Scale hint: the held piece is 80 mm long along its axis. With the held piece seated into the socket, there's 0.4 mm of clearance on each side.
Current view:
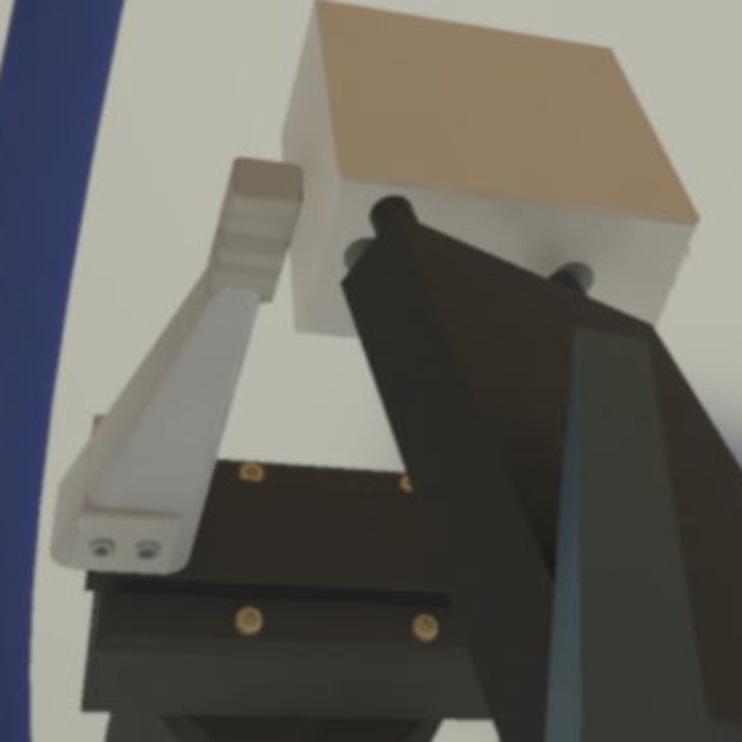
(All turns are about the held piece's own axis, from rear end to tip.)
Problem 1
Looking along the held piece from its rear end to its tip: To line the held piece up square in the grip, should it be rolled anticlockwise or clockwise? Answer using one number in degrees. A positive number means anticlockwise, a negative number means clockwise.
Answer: 28

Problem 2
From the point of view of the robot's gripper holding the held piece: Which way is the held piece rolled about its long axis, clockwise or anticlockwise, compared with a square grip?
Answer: Clockwise
